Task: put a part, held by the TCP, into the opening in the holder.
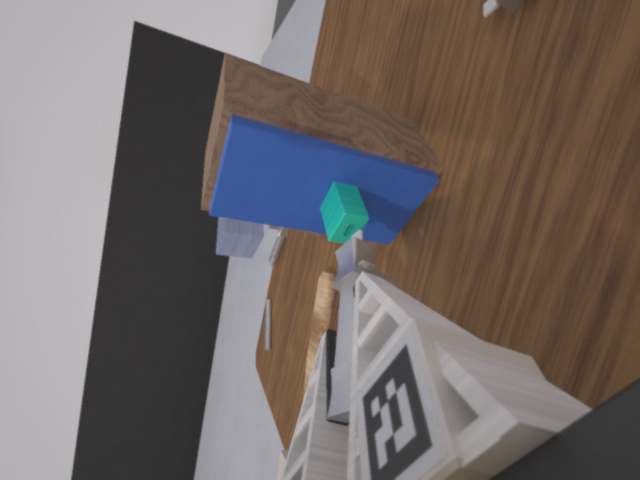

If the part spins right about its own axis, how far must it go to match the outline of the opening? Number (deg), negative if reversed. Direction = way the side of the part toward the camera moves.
-11

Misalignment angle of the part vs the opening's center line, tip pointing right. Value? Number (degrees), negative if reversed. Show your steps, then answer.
Tip at [356, 234]
50 mm back along its center line: [348, 406]
If it were straight, that would be at [414, 403]
The difference has a component of 63.0 px left
At about 4.71 px/mm, that's 63.0 / 4.71 = 13.4 mm
Its rear end leans asin(13.4 / 50) = 16° that way, so its tip points right
Answer: 16

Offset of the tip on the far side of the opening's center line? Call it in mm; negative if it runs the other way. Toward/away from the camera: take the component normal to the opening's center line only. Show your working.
Tip at [356, 234], opening at [348, 230]
Gap along the axis ≈ 4.0 mm
Pushed straight in, it lands at [353, 225]
Its miss has a component of 3.3 px to the near side
Scale that way ≈ 2.12 px/mm
Offset = 3.3 / 2.12 = 1.6 mm
Answer: -1.6

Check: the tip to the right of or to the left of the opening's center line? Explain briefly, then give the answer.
Tip at [356, 234], opening at [348, 230]
Gap along the axis ≈ 4.0 mm
Pushed straight in, it lands at [353, 225]
Its miss has a component of 6.4 px right
Scale that way ≈ 3.17 px/mm
Offset = 6.4 / 3.17 = 2.0 mm
Answer: right
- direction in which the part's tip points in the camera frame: [0.10, -0.75, 0.66]
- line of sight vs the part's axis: 47°
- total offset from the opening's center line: 2.6 mm
